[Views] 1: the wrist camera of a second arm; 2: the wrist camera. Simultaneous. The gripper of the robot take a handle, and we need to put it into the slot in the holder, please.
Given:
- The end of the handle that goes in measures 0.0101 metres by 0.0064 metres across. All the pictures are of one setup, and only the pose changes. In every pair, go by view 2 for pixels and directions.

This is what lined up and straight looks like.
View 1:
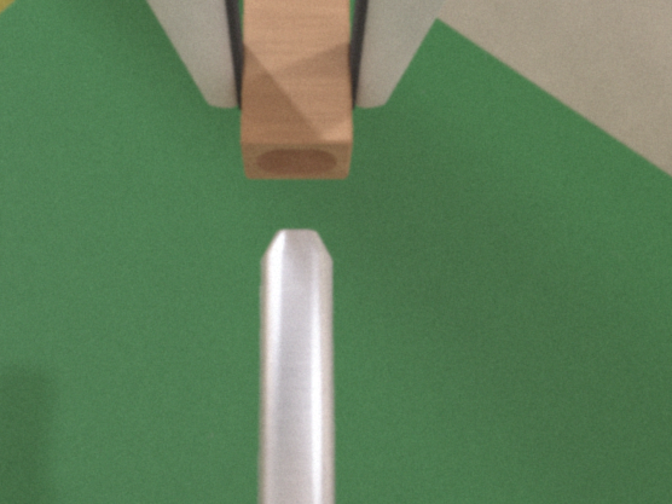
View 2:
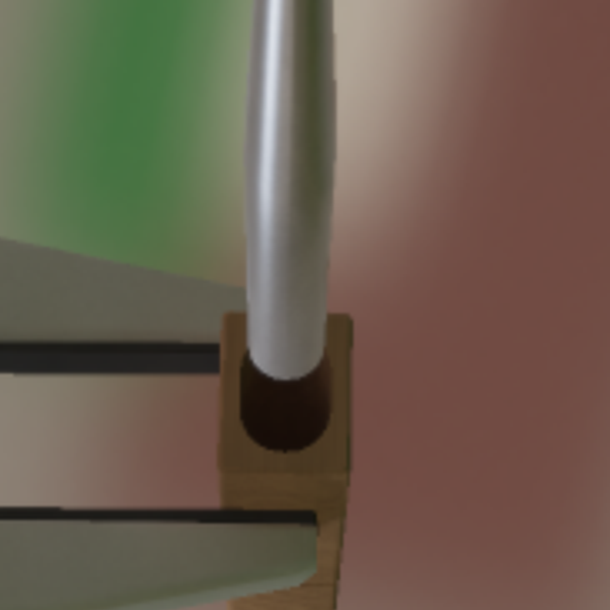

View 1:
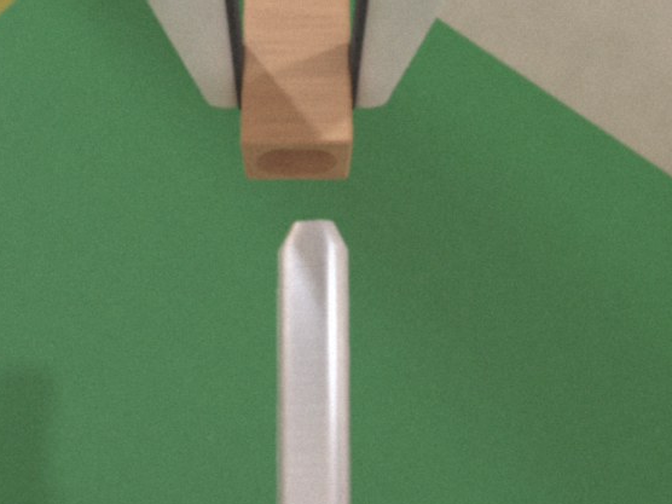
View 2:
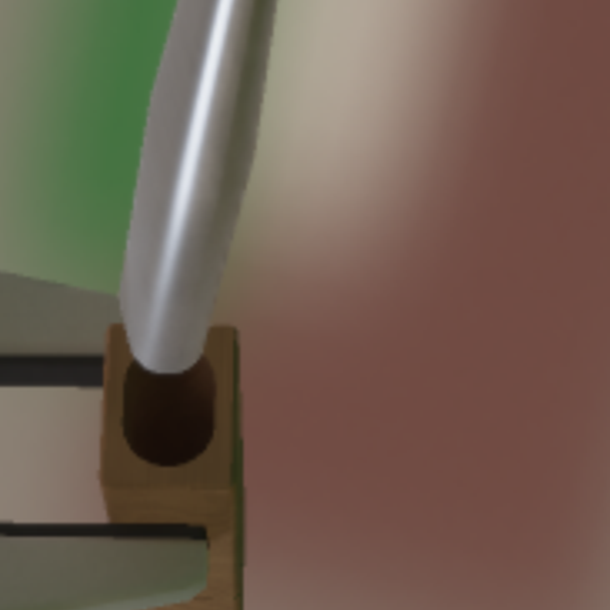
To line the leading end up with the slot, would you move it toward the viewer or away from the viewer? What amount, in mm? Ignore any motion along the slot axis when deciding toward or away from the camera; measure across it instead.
2.4 mm toward
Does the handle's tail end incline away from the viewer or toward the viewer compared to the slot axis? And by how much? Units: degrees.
1 degree toward
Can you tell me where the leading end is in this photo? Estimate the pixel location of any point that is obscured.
(157, 336)
